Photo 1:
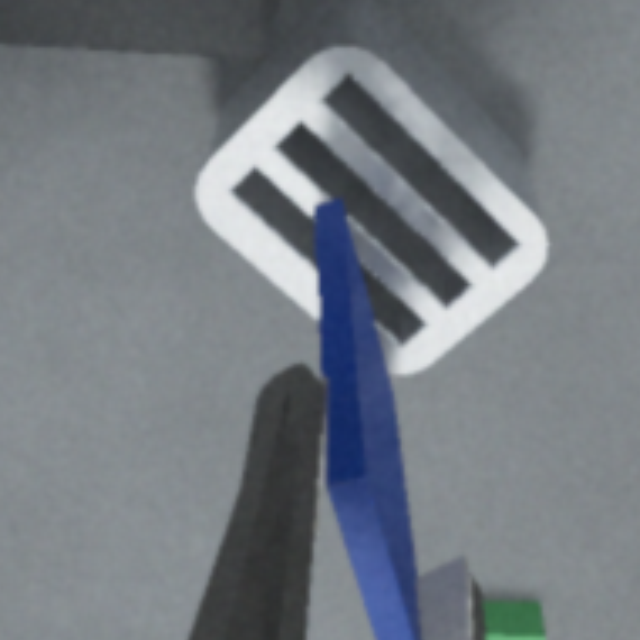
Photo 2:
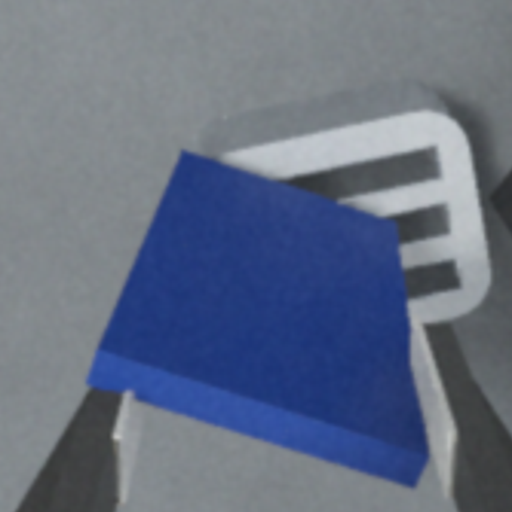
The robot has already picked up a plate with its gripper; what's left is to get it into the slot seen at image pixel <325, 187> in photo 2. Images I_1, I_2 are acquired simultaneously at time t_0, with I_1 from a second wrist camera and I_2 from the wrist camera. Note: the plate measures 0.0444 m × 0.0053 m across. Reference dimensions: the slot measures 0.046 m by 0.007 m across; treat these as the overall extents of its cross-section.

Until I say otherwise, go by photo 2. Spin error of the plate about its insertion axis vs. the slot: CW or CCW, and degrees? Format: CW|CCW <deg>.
CW 31.8
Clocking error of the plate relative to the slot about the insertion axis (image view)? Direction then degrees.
CW 31.8 deg
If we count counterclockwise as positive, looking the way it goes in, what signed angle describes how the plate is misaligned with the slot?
-31.8°
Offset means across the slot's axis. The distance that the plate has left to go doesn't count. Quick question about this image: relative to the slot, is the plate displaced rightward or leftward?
It's displaced leftward.
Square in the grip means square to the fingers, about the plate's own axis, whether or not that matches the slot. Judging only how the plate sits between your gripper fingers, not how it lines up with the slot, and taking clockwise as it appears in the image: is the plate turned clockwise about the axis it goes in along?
Yes
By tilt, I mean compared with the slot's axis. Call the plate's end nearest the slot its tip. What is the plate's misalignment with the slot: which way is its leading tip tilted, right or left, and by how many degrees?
Right, 3.3 degrees
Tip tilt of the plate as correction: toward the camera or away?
As correction, the tip should be tilted 2.5° away from the camera.
